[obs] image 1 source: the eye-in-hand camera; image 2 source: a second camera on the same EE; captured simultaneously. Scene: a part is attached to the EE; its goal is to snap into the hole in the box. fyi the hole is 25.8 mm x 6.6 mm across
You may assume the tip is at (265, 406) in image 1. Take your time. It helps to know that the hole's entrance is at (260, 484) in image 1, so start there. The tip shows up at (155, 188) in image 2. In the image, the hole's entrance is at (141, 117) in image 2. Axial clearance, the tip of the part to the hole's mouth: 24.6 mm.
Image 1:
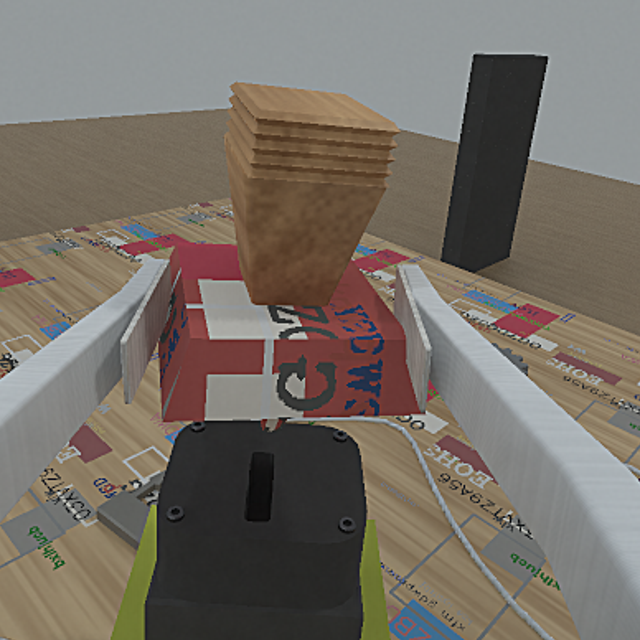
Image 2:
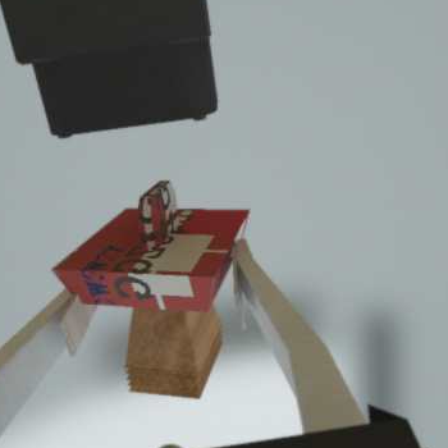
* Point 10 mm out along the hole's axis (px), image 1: (262, 452)
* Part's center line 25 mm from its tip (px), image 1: (277, 316)
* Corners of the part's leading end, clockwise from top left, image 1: (250, 383), (266, 383), (281, 431), (263, 431)
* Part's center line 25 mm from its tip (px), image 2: (164, 254)
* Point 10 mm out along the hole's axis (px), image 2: (147, 147)
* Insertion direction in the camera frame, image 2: [-0.13, -0.92, -0.38]
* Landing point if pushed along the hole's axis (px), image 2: (141, 117)
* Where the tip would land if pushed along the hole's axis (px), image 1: (259, 486)

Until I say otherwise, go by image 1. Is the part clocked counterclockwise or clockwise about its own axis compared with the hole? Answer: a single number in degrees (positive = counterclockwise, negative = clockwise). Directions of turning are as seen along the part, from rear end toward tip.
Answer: 14

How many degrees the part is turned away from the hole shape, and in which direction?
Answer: 14° counterclockwise

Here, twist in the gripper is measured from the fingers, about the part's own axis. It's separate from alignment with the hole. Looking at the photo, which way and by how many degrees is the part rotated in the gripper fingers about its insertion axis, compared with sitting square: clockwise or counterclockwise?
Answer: counterclockwise, 14°

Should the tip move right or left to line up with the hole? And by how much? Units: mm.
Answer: 0.2 mm right

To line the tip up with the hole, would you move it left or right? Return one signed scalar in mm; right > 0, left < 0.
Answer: 0.2

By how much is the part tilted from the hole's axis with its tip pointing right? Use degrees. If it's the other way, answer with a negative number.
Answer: -3

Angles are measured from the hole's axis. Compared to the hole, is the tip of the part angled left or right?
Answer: Left.

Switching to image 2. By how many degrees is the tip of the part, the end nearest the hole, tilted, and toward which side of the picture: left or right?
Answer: 3° to the right

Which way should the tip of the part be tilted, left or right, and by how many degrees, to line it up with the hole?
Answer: Left, 3 degrees
